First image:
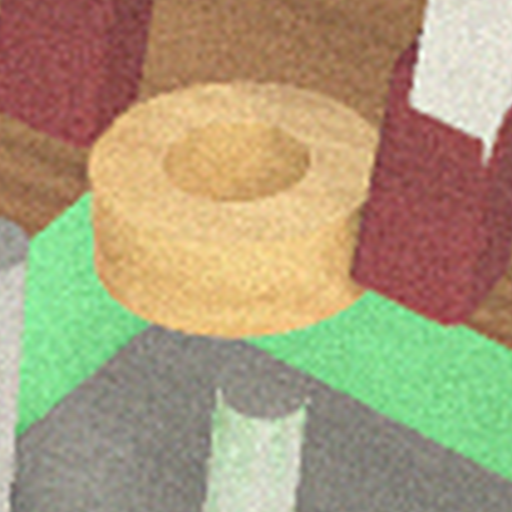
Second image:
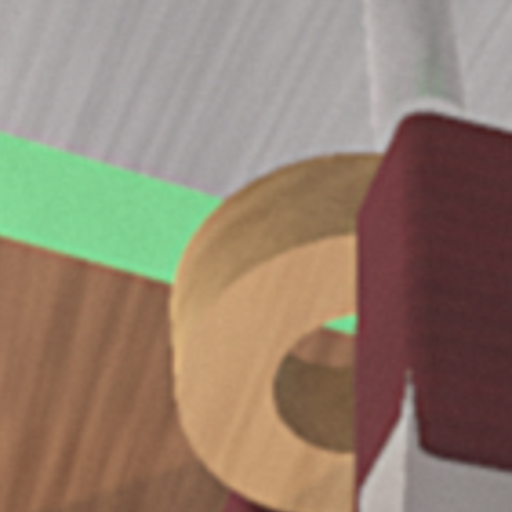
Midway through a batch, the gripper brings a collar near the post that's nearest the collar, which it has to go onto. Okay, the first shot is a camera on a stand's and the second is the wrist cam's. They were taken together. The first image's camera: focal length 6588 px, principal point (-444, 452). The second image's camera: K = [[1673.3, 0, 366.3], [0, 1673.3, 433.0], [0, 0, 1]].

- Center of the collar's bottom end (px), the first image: (239, 255)
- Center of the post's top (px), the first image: (262, 390)
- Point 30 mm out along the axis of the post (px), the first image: (294, 116)
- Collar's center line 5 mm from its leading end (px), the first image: (238, 205)
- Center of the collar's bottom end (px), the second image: (347, 299)
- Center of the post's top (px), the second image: (423, 136)
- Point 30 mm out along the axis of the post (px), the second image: (453, 431)
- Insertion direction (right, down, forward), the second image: [-0.04, -0.76, 0.65]
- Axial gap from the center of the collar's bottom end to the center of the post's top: 20 mm
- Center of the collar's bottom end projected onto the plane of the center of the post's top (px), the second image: (337, 114)
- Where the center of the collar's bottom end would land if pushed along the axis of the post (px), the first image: (220, 435)
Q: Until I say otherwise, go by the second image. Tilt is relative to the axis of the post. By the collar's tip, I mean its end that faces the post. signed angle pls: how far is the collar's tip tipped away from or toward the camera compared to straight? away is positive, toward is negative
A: +7°
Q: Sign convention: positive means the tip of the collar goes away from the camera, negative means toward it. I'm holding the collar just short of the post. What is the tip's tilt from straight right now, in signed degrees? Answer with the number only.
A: 7
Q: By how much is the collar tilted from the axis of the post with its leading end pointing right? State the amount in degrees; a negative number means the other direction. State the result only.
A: -5
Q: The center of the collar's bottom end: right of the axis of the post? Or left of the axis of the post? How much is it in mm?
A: 6 mm left
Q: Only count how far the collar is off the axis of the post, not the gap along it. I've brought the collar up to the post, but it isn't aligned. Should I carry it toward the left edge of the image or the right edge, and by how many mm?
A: The right edge, 6 mm
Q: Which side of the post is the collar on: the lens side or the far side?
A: the lens side
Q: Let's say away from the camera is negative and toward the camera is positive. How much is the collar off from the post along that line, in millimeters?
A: +3 mm
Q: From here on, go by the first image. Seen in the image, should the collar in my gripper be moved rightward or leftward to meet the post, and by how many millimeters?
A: Rightward, 3 mm
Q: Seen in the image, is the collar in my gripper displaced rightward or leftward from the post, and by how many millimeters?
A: Leftward, 3 mm
